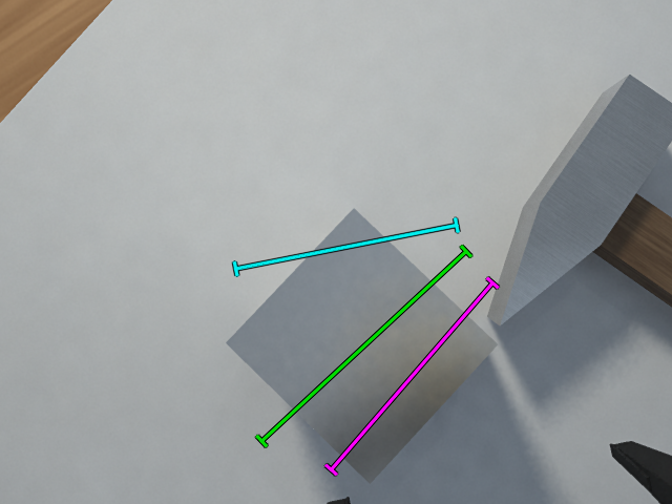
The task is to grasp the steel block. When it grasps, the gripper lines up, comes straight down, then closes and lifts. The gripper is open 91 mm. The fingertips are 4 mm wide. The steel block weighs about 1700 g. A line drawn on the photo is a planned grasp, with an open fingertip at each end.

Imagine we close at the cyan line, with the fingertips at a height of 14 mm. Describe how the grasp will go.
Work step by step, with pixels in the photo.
Open fingertips: [235, 268] and [456, 225]
Way in: clear.
The fingers overlap it by 38 mm from their tips.
They meet a corner or a slope.
That's too steep for friction to hold.
Answer: It slips out as the fingers close.
